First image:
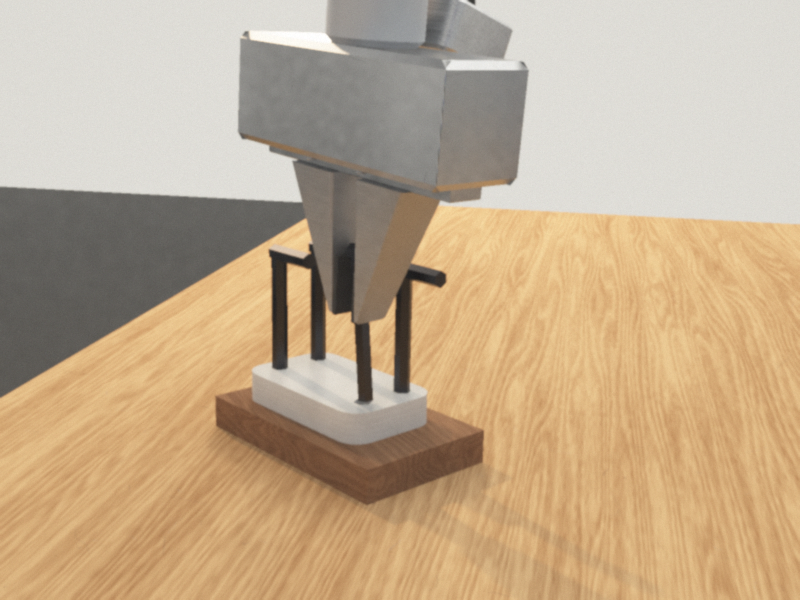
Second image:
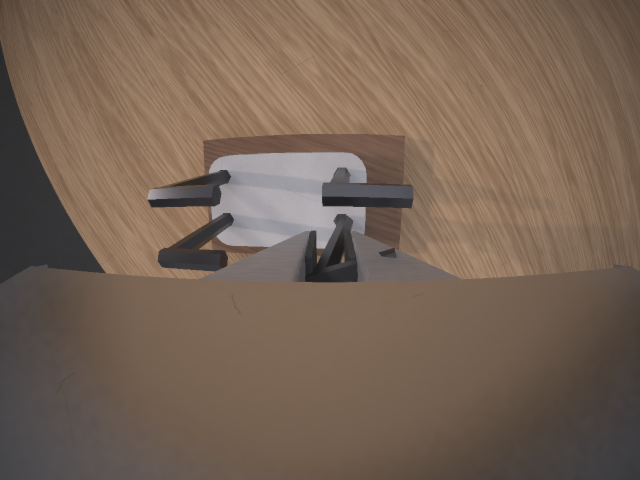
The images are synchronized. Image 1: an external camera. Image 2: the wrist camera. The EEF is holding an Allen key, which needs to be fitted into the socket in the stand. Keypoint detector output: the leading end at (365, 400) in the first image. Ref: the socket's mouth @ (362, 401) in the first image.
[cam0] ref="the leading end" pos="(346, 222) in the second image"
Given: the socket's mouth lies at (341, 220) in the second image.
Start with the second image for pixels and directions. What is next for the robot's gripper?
Swing the Allen key's back end 5.0° right, pivoting on its leading end. Twist it 20.3° clockwise, as seen from its back end. Move the Allen key 2.6 mm left. Then slide it straight in.

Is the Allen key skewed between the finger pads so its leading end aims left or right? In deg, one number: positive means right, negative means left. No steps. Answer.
+9.1
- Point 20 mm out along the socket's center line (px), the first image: (363, 360)
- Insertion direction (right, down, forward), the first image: [-0.02, 0.97, 0.25]
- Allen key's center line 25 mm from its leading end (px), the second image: (340, 237)
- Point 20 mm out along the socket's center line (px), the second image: (340, 231)
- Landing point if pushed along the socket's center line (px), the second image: (346, 221)
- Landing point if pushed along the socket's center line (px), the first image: (365, 403)

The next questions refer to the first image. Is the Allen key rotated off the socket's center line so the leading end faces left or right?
Right

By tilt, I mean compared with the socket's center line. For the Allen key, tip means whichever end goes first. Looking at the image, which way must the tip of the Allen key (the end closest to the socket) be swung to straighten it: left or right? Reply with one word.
left
